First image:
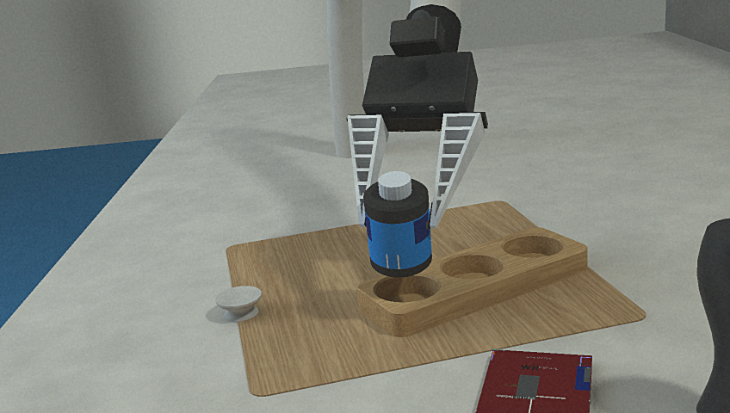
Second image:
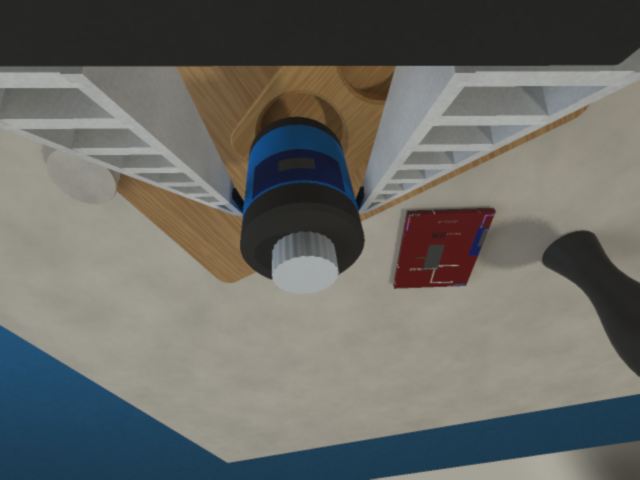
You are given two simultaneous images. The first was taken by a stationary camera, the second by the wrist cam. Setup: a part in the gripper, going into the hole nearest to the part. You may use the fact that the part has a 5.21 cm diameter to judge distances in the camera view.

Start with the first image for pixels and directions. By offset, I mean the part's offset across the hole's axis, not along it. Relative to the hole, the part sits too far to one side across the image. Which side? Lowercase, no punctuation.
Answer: left
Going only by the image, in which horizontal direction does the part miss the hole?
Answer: Leftward
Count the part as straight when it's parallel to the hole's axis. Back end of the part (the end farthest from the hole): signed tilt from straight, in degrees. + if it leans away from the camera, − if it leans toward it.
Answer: -12°
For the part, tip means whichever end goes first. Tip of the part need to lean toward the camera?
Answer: Yes
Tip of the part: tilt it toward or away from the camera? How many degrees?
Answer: Toward, 12°
